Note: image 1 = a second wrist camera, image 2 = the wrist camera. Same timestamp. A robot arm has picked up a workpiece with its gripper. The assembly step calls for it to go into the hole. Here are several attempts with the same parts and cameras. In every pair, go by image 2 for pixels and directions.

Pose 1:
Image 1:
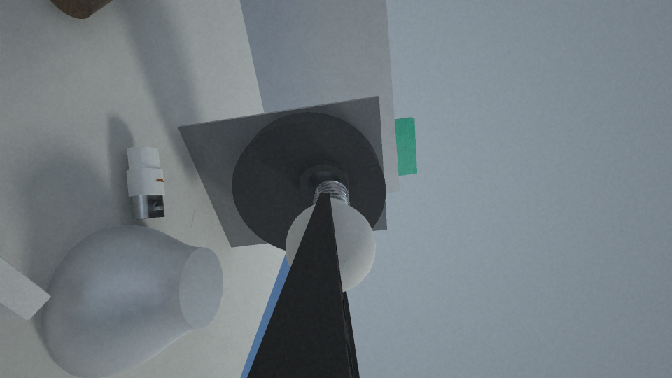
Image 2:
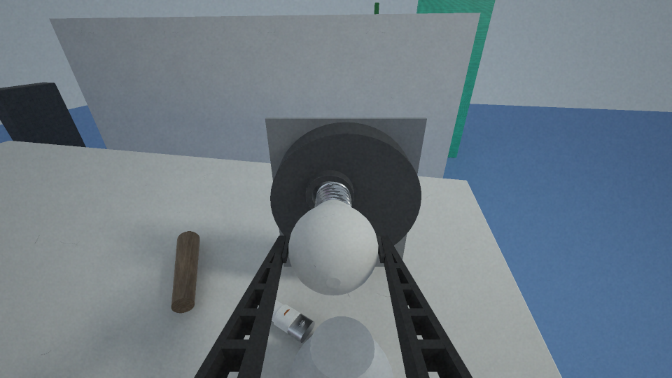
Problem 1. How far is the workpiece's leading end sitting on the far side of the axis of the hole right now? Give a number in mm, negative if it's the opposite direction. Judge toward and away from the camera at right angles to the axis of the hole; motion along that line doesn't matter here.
-5.4
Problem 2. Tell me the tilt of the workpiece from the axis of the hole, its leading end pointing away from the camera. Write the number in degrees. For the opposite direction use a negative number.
0
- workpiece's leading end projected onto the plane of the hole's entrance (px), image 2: (333, 191)
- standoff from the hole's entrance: 7.6 mm

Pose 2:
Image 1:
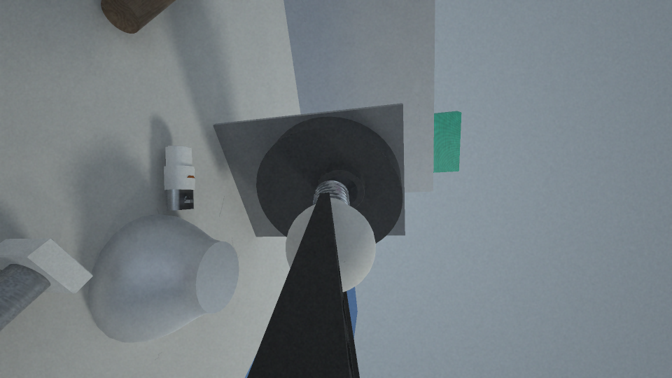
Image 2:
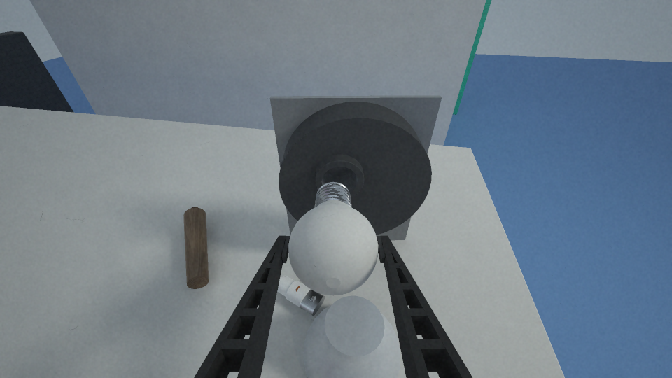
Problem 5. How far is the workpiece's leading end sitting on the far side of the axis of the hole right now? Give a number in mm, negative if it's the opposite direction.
4.2
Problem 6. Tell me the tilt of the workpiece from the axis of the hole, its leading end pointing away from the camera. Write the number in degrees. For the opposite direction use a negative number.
9
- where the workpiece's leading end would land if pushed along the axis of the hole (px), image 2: (333, 186)
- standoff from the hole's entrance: 11.9 mm

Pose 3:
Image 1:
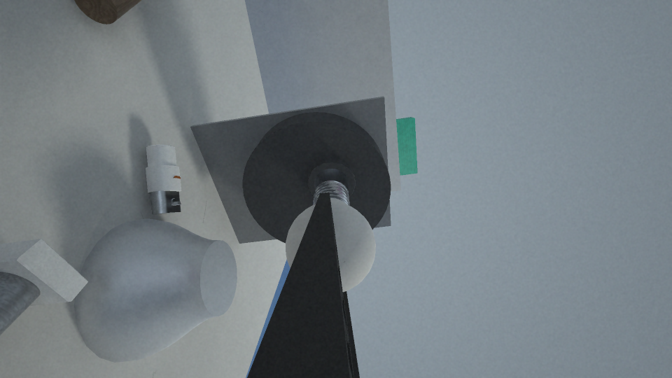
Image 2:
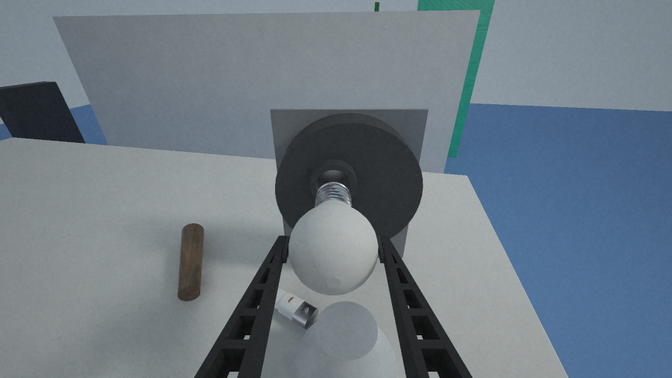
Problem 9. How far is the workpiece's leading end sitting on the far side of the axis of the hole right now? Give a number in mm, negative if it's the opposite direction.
0.0
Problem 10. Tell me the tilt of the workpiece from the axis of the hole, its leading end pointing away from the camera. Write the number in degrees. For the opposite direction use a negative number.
0
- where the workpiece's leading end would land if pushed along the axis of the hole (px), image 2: (333, 185)
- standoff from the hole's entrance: 16.1 mm
